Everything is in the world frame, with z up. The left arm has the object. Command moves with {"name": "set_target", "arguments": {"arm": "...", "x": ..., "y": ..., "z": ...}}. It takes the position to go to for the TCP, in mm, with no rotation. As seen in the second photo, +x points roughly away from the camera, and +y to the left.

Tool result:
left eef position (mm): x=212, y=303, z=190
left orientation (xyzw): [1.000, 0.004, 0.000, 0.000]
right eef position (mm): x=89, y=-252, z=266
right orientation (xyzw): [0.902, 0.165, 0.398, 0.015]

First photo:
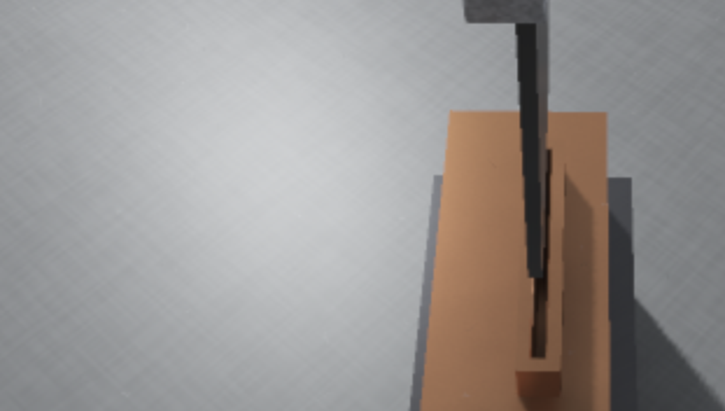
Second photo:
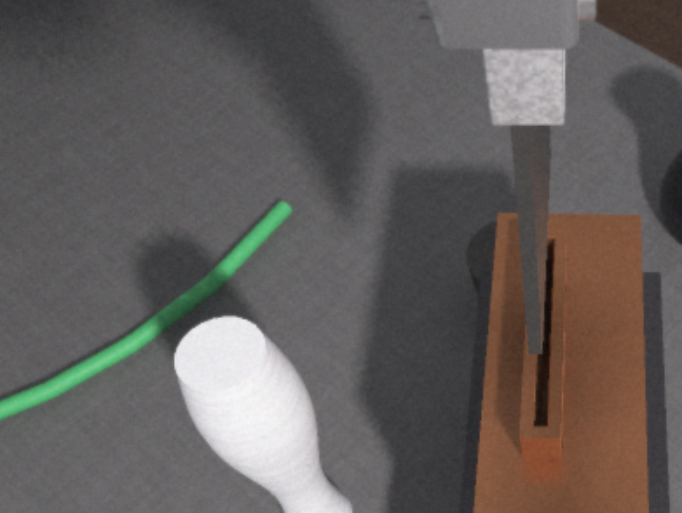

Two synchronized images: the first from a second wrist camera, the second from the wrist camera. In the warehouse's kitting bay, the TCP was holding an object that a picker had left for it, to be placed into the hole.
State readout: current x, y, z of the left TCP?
x=212, y=303, z=190
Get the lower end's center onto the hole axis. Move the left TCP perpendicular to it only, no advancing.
{"name": "set_target", "arguments": {"arm": "left", "x": 212, "y": 303, "z": 190}}
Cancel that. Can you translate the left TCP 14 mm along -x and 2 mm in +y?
{"name": "set_target", "arguments": {"arm": "left", "x": 198, "y": 305, "z": 190}}
